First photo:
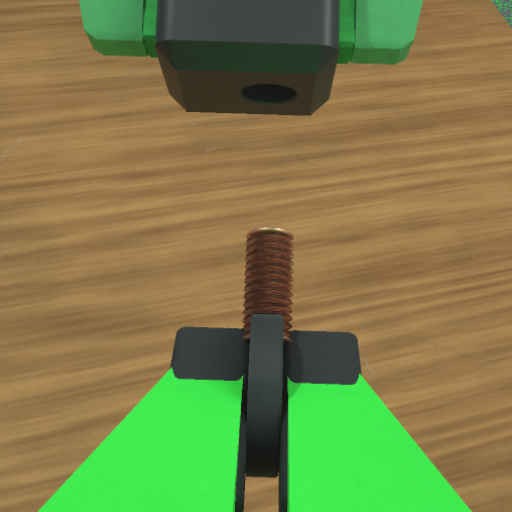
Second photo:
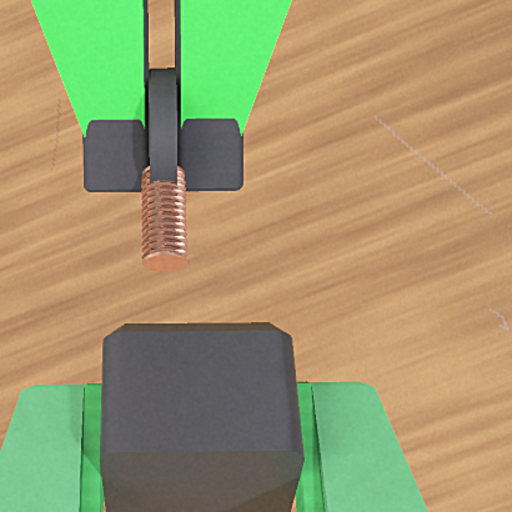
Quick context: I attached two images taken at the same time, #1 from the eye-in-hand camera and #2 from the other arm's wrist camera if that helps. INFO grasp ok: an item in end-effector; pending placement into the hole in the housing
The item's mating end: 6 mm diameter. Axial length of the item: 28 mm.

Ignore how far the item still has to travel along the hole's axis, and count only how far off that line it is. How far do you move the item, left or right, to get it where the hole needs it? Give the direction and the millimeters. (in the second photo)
0.8 mm right

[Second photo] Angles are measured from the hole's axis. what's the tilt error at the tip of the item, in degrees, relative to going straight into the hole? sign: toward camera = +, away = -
-9°

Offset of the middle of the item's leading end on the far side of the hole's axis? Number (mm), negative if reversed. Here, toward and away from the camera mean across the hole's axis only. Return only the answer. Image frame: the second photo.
+5.0

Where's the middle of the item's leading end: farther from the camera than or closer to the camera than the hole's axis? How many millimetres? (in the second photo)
5.0 mm farther

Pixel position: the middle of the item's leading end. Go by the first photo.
(270, 234)

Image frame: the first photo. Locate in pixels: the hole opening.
(268, 94)

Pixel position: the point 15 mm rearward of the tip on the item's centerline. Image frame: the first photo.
(266, 357)

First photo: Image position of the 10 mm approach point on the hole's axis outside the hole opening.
(265, 176)

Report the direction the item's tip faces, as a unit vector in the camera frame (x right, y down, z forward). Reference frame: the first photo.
[0.03, -0.94, 0.34]

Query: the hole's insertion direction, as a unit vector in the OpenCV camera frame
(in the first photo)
[0.03, -0.98, 0.18]

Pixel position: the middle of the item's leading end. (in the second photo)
(164, 263)

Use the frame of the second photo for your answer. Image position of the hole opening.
(172, 354)

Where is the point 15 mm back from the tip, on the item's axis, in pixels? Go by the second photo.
(163, 162)

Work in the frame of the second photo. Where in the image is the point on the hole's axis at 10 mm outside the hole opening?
(171, 281)

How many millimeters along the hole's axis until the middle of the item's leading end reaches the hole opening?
16.0 mm

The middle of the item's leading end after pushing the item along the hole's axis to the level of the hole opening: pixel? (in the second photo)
(166, 375)

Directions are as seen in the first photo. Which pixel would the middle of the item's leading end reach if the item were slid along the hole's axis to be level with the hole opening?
(274, 108)

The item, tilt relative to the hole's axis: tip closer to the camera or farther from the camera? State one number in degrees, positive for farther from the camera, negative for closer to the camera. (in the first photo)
+9

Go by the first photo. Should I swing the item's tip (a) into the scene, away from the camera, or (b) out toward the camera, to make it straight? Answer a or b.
b
